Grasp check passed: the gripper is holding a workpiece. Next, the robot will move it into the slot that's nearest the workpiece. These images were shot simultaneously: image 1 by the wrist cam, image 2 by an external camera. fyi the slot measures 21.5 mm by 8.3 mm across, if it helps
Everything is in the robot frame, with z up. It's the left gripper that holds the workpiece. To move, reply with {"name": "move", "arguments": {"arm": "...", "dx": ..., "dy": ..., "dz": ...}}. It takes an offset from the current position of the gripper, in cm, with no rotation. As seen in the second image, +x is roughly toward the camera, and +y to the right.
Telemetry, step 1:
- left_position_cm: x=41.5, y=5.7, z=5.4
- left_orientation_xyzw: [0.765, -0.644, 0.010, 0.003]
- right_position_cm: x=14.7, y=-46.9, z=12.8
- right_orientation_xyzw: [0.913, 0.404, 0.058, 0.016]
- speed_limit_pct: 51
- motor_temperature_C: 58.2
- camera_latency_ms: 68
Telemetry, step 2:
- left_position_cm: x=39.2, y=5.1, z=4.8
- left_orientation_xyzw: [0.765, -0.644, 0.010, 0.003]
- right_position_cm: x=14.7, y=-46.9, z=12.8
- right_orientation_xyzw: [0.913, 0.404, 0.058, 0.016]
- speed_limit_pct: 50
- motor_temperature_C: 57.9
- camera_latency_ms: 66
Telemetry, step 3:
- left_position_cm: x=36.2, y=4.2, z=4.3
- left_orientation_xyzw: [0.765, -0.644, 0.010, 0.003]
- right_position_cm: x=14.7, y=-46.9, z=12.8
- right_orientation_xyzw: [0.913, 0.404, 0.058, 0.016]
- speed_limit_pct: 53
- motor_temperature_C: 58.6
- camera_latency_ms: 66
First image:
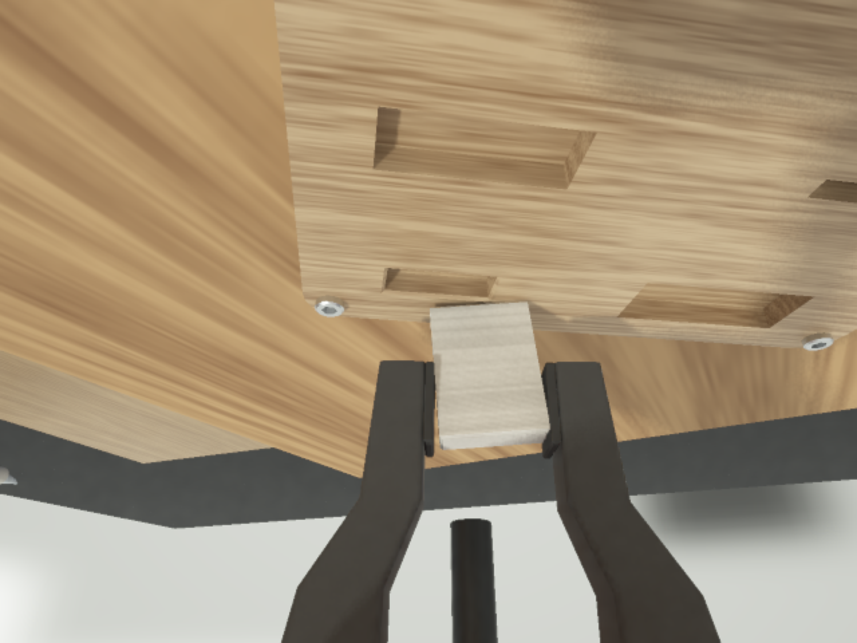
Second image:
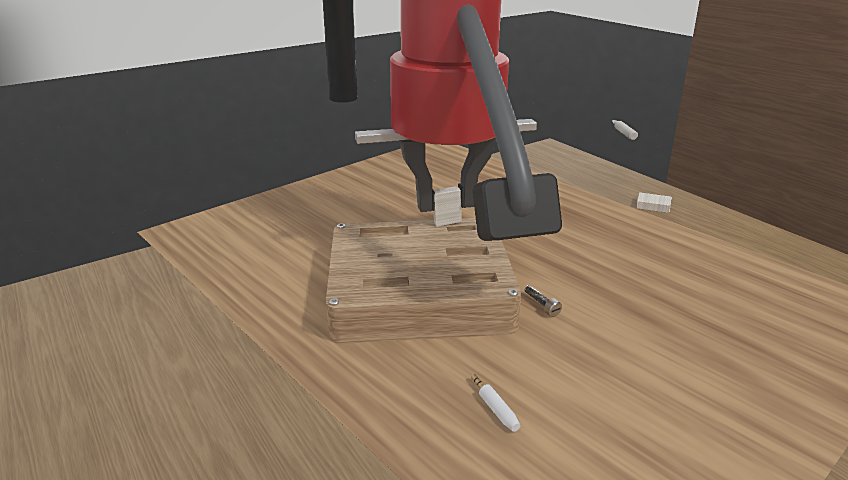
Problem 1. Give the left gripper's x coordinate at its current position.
36.2
